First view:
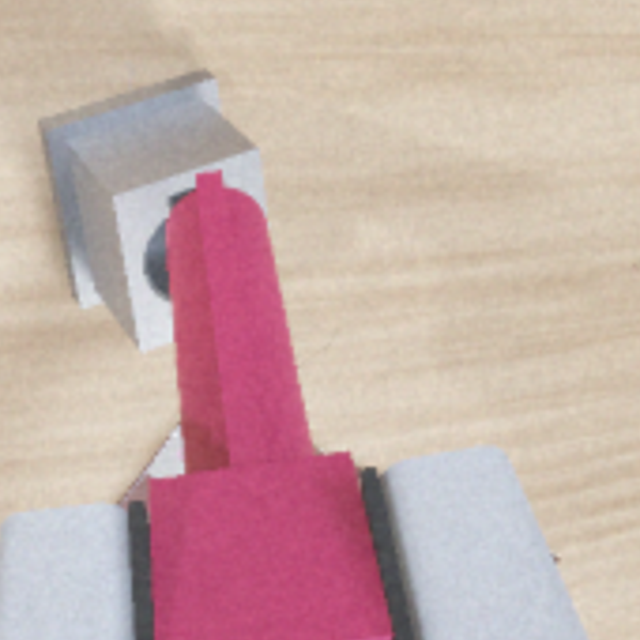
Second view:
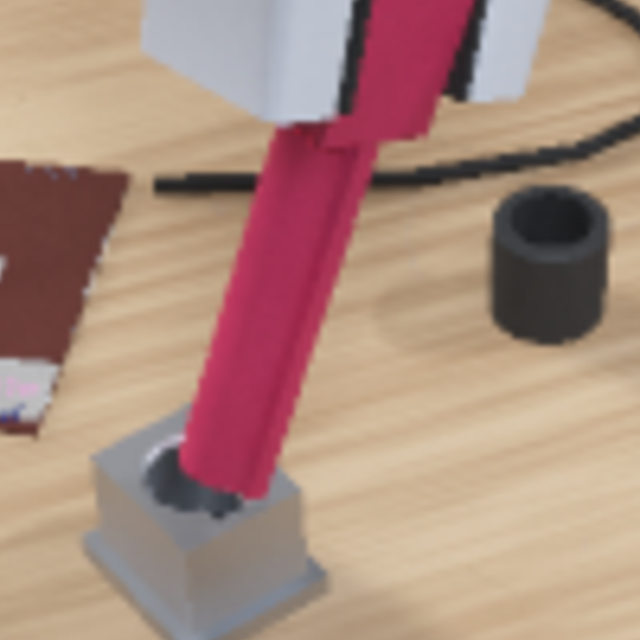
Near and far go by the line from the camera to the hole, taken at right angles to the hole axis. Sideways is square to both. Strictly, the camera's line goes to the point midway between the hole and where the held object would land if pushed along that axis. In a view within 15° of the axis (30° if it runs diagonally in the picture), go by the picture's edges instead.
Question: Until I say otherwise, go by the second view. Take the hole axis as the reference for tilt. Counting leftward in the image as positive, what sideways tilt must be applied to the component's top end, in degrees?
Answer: 18°
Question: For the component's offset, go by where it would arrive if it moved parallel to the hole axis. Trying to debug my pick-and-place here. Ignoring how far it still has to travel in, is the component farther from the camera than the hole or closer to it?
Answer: Closer
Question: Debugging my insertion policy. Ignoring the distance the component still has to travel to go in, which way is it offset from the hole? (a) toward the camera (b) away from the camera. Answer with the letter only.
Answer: a
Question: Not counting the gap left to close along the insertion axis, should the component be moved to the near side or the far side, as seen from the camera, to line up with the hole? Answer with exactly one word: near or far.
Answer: far
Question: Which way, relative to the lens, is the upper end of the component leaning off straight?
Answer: Away from the lens
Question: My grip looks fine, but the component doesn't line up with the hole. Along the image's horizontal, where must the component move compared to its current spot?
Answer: To the left of it.
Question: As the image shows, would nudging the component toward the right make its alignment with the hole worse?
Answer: Yes
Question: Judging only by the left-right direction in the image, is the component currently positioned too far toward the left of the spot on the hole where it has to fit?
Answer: No
